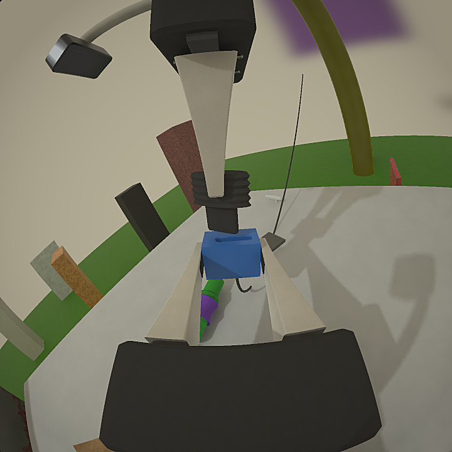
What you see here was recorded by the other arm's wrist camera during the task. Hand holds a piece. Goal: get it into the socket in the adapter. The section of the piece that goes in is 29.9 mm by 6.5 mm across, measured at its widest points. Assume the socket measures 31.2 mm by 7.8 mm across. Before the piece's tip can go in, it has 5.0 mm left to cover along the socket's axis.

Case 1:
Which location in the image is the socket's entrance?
[233, 238]
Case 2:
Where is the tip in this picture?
[223, 230]
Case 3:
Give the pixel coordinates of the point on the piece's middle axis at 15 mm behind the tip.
[221, 214]
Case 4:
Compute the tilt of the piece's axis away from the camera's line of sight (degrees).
65
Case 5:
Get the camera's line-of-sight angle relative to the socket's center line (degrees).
63
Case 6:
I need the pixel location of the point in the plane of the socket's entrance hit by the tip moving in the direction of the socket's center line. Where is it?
[223, 235]
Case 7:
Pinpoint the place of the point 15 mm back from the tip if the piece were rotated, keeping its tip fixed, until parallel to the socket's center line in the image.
[221, 214]
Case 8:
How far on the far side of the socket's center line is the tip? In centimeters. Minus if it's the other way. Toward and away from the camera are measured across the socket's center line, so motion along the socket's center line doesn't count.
0.7
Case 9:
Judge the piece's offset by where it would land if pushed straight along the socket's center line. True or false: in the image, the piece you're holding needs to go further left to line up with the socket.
False
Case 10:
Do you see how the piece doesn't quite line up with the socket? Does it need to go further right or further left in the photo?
It needs to go further right.
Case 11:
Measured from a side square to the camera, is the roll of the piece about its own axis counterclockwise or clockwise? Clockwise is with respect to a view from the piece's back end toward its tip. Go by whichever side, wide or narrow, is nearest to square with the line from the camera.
Clockwise
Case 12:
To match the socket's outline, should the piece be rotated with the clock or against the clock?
against
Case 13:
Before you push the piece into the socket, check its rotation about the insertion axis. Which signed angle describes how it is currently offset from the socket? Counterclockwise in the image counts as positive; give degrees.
-28°
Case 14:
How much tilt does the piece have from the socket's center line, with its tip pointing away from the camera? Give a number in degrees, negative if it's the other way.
1
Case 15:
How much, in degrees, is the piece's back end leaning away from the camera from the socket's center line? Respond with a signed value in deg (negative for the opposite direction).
-1
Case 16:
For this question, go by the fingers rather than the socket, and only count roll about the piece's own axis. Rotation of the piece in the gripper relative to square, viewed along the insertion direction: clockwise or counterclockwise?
Clockwise
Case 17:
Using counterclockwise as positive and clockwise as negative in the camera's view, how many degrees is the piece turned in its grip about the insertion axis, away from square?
-28°
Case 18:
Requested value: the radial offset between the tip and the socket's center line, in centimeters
1.1
